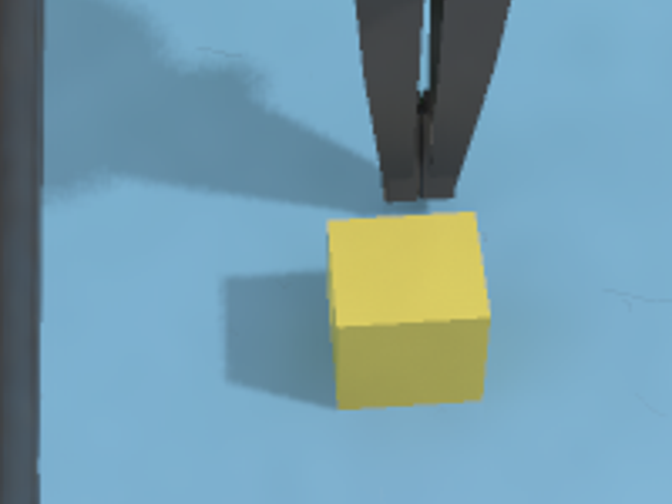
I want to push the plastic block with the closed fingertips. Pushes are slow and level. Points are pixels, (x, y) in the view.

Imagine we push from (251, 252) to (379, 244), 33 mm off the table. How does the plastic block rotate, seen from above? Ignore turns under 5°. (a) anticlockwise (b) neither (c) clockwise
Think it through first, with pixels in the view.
In the view, it goes mostly right.
The center of mass is at (405, 311). Projected to the push's height, it's at (406, 280).
The push's line passes above the center of mass.
Pushing right, above the center of mass, turns it clockwise.
Answer: c
